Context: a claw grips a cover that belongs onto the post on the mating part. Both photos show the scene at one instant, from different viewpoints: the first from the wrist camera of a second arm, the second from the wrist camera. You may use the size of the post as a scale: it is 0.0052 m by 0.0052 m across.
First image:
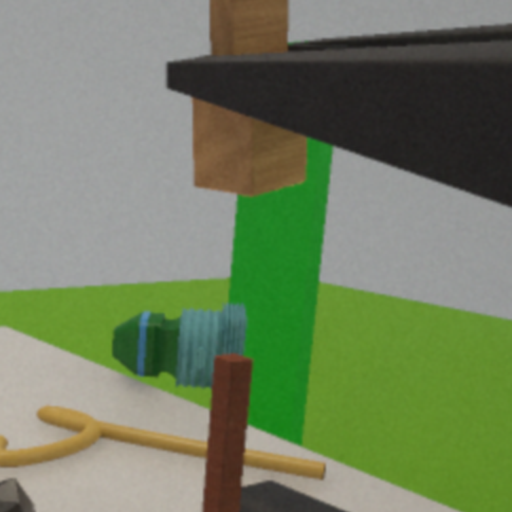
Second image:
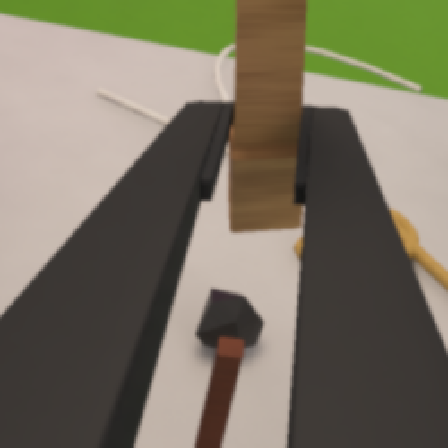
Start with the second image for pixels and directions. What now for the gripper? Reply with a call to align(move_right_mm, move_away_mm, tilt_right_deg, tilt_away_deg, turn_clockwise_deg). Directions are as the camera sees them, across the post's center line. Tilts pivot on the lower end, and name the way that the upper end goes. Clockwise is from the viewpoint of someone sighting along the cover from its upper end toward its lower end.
align(0.0, 0.0, 10, 5, 5)

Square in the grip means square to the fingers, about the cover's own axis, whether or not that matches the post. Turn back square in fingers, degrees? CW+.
+10°

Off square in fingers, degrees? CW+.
-10°
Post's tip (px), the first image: [233, 357]
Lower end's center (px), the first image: [248, 184]
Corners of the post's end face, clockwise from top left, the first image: [212, 355], [234, 353], [255, 359], [232, 362]
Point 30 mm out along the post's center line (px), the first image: [248, 187]
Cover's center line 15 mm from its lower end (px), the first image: [249, 94]
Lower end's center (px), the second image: [263, 209]
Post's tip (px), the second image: [231, 347]
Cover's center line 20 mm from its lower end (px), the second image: [267, 117]
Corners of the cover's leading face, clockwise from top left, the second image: [227, 191], [294, 187], [302, 229], [229, 234]
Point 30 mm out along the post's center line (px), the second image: [262, 212]
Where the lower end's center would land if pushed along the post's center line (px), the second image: [231, 347]
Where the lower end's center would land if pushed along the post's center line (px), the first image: [233, 357]

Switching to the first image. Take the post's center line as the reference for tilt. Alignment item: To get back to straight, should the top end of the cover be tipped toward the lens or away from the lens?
The top end should be tipped 10° away from the lens.

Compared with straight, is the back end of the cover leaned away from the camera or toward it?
Toward the camera
